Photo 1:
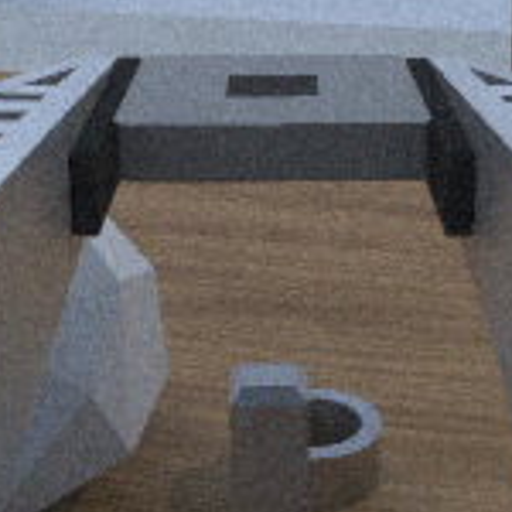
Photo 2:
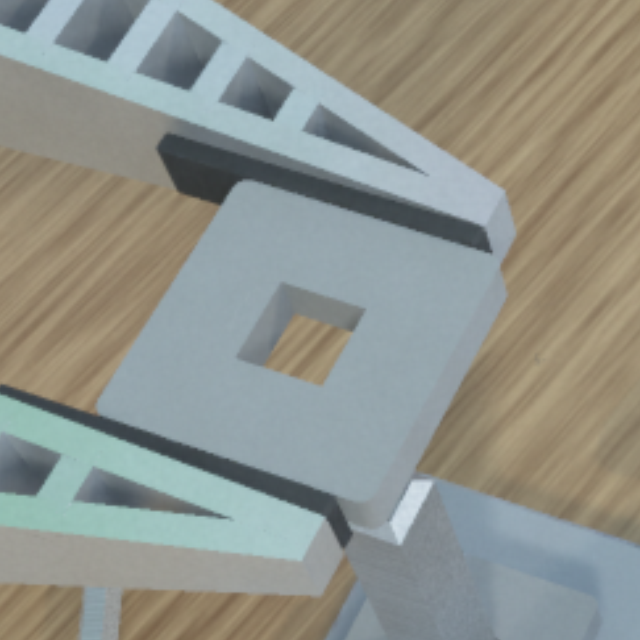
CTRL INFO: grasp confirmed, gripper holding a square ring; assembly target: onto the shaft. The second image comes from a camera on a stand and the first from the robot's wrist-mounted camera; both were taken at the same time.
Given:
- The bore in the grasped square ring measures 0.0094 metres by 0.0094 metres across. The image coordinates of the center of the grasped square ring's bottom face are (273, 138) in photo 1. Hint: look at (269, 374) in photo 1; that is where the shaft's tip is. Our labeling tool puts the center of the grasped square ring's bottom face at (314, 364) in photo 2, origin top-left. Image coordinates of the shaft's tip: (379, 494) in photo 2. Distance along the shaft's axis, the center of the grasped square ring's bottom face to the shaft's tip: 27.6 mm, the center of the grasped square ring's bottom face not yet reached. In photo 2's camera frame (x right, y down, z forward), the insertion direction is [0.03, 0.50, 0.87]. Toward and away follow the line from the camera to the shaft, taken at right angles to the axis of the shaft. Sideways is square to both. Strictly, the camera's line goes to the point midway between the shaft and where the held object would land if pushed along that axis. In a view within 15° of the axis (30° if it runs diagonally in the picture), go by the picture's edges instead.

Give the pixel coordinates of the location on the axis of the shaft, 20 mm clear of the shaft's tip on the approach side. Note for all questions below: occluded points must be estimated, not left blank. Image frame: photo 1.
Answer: (269, 206)
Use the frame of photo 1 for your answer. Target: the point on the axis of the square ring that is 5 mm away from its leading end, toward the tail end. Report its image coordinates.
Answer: (272, 91)
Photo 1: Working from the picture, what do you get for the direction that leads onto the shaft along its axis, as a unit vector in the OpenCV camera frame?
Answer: [0.00, 0.98, 0.21]
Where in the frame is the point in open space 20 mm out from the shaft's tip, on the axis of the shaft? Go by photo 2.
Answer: (338, 401)
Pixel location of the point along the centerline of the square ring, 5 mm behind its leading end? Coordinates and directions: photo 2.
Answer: (302, 337)
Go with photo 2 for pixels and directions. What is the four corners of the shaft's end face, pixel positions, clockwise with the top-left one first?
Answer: (368, 466), (412, 480), (390, 522), (345, 507)
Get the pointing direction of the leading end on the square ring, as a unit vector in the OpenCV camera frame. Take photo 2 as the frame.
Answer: [0.02, 0.50, 0.87]
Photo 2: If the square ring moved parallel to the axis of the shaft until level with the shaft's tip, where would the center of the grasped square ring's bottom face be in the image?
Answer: (373, 495)
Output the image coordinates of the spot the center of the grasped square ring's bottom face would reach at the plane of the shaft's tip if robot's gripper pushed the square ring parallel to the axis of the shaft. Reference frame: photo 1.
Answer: (273, 376)
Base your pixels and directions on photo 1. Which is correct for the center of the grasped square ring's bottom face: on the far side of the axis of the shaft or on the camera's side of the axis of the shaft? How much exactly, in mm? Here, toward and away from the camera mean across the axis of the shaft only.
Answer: 0 mm
